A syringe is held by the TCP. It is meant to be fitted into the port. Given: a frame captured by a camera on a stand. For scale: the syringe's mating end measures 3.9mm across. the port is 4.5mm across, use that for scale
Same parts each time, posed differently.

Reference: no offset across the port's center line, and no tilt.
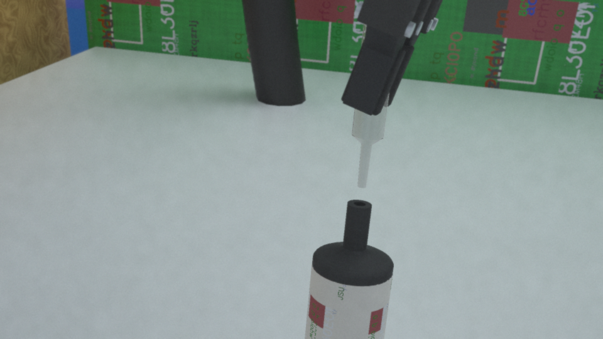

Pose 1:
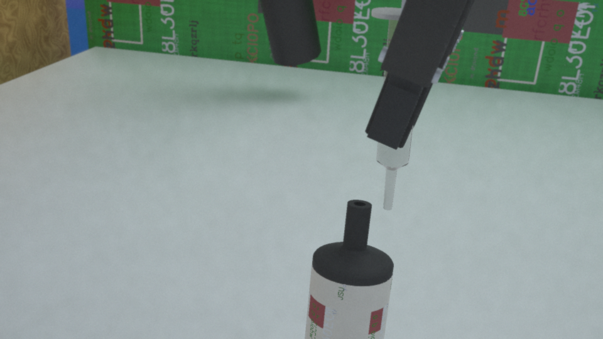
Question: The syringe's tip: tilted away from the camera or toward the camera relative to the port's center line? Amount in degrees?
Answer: Away, 9°
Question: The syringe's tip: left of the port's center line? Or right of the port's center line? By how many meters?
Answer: Right, 0.0102 m
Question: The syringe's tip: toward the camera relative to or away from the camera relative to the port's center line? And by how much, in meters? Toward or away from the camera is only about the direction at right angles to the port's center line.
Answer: Toward, 0.0019 m
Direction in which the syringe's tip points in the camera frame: [-0.03, 0.90, 0.42]

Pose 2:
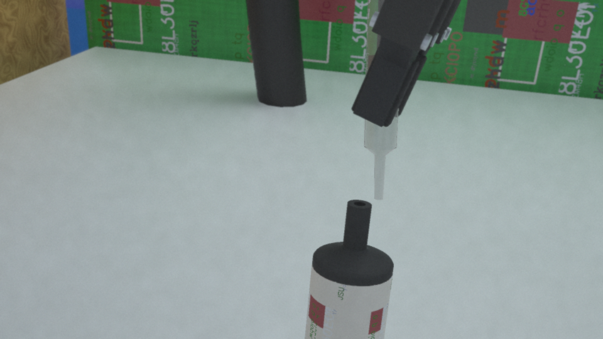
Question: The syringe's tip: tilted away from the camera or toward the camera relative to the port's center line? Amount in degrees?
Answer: Toward, 1°
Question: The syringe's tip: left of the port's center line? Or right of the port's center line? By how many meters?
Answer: Right, 0.0065 m
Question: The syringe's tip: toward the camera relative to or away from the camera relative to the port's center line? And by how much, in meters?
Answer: Toward, 0.0055 m
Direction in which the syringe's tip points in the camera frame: [0.00, 0.97, 0.26]

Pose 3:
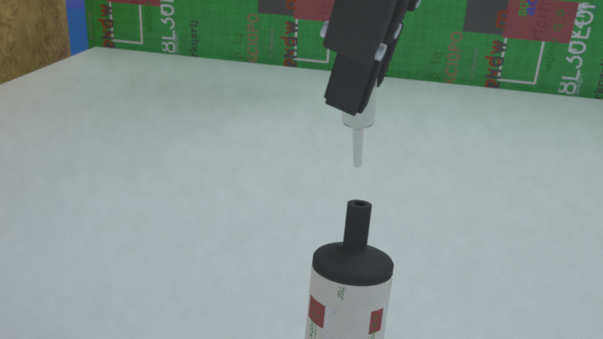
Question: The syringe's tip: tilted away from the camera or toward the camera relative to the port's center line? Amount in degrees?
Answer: Away, 20°
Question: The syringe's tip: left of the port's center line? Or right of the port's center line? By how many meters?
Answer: Left, 0.0025 m
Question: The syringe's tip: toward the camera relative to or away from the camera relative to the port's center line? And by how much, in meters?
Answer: Away, 0.0005 m
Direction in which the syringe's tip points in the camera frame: [0.03, 0.81, 0.58]

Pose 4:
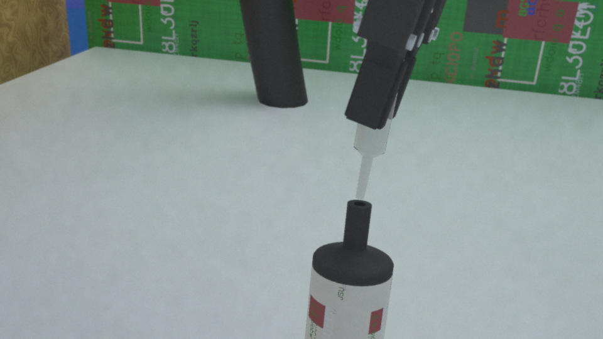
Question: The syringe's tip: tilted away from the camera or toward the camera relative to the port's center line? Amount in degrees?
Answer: Away, 4°
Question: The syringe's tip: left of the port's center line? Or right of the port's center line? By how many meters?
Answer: Left, 0.0002 m
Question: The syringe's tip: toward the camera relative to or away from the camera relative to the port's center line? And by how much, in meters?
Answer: Toward, 0.0010 m
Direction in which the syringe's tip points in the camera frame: [-0.14, 0.92, 0.35]

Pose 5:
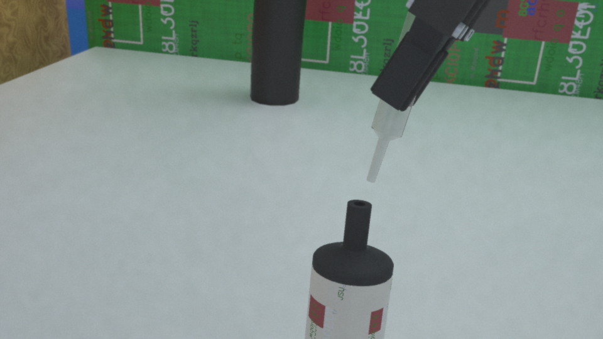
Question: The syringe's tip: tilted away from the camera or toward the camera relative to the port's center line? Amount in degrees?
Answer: Toward, 2°
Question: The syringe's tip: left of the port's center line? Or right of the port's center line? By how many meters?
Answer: Right, 0.0029 m
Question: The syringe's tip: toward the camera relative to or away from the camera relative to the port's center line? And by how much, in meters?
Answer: Toward, 0.0007 m
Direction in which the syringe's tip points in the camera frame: [-0.27, 0.92, 0.27]

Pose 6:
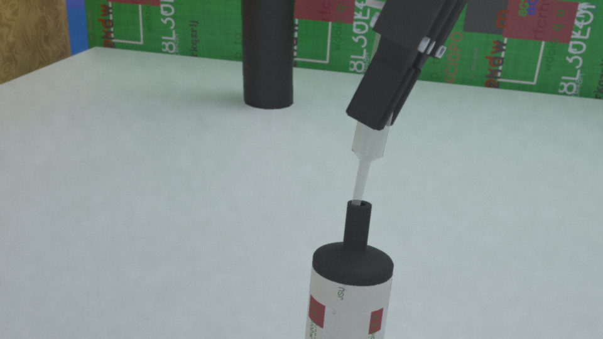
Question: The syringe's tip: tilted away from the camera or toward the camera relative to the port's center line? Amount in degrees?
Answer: Toward, 5°
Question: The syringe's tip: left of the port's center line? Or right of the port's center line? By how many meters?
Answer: Left, 0.0014 m
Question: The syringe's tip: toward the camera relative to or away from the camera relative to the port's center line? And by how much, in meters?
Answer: Toward, 0.0050 m
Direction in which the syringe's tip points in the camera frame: [-0.19, 0.96, 0.21]

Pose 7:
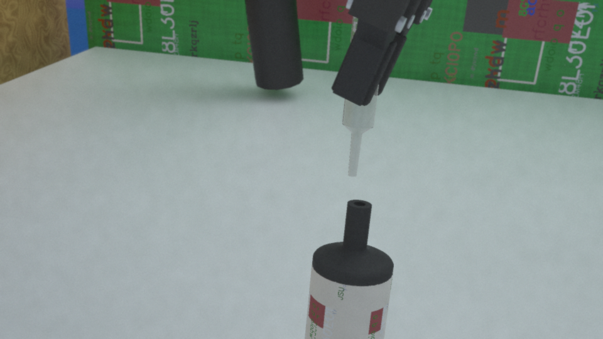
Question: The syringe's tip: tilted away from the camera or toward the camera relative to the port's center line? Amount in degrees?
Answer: 0°
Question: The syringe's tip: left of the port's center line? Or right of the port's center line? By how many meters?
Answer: Left, 0.0039 m
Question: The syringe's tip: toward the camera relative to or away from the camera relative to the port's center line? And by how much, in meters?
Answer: Away, 0.0021 m
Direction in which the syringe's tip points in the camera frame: [-0.08, 0.95, 0.29]
